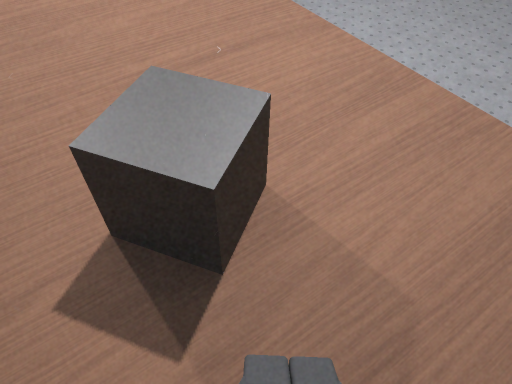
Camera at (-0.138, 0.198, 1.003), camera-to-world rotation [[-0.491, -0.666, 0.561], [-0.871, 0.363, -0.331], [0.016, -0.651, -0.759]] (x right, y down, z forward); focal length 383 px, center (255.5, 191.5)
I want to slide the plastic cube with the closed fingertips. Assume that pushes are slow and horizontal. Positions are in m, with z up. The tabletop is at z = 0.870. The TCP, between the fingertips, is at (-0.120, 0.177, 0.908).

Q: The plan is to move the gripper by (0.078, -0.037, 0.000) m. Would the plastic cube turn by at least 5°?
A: Yes.

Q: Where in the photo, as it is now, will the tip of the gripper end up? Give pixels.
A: (259, 129)

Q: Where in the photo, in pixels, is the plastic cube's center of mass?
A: (186, 168)

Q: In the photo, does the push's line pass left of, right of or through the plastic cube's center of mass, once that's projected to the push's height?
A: Right of it
